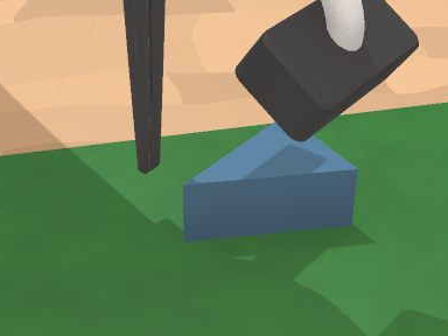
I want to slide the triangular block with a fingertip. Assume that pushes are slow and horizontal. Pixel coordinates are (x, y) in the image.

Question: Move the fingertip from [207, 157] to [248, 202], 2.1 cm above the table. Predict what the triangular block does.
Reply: It slides, and turns counterclockwise by about 35° (seen from above).
